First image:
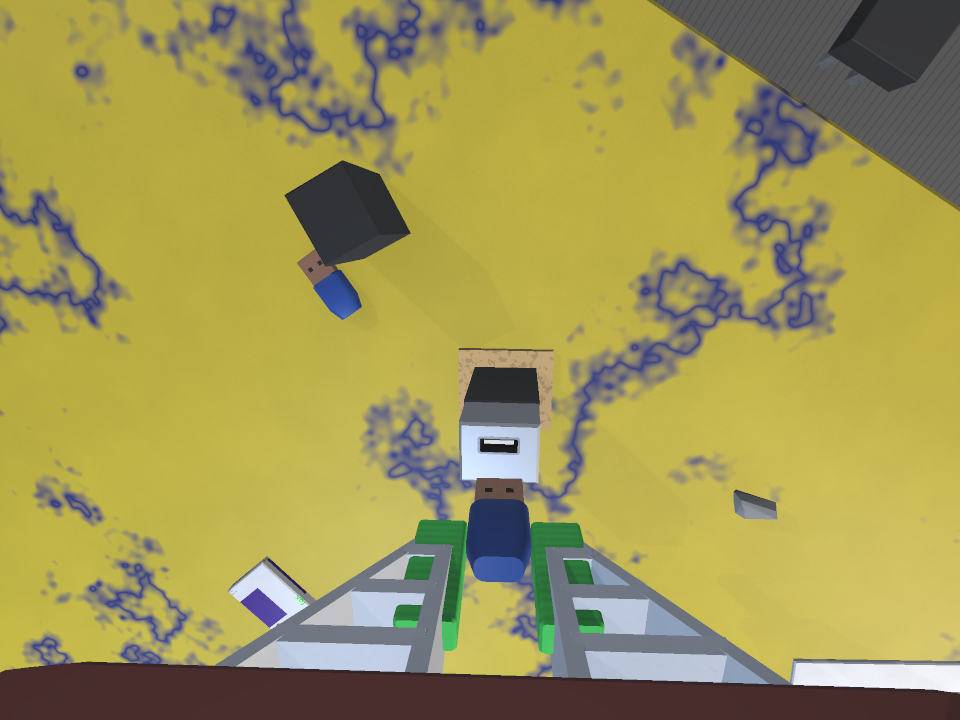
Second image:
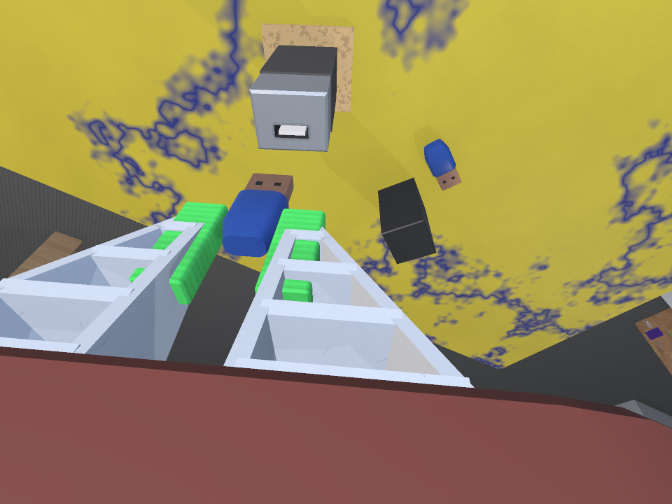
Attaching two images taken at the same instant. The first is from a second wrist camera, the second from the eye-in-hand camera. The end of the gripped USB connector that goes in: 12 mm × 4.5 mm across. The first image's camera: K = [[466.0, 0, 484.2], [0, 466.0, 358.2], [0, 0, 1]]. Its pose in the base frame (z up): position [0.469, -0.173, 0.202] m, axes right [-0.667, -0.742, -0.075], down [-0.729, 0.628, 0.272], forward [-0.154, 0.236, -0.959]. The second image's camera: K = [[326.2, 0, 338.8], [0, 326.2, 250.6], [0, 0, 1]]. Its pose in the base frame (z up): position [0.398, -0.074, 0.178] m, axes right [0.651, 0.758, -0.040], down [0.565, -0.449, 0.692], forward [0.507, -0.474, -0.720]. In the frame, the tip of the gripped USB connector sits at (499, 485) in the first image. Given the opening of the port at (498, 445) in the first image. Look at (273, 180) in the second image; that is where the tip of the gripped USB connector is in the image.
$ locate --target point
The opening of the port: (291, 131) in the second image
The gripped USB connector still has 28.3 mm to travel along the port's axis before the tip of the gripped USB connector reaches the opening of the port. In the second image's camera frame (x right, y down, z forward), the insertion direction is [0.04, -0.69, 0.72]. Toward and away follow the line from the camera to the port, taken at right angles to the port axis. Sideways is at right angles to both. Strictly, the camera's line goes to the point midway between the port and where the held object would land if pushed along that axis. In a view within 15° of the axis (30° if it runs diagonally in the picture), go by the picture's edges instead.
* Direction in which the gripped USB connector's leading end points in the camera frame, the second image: [0.08, -0.67, 0.74]
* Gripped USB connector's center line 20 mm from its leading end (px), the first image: (498, 535)
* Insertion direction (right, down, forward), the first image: [0.08, -0.27, 0.96]
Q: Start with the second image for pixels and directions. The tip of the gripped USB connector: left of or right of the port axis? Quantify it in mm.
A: 0.3 mm left
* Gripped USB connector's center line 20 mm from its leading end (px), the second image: (256, 220)
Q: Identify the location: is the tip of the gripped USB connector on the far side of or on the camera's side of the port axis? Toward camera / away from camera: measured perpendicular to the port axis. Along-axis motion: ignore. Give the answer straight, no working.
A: Far side
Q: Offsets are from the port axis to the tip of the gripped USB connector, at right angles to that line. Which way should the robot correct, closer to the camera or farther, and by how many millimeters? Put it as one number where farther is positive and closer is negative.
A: -3.0 mm
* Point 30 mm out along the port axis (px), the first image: (493, 497)
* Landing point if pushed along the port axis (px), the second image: (288, 138)
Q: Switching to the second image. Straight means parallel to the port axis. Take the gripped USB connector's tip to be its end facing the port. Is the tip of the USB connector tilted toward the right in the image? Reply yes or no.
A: yes
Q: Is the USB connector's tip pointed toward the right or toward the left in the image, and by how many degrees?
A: Toward the right, 3°
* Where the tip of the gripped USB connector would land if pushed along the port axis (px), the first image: (503, 438)
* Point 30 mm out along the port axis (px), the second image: (276, 175)
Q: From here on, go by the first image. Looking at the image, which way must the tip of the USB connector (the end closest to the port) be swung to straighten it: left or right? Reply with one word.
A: right
